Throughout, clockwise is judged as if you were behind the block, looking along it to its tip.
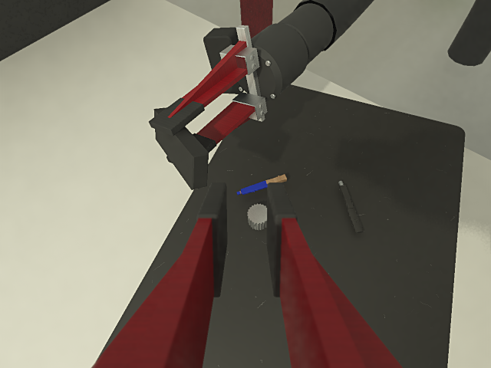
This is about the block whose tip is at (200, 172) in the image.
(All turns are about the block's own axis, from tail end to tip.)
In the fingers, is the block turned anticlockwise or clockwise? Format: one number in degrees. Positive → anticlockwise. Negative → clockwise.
21
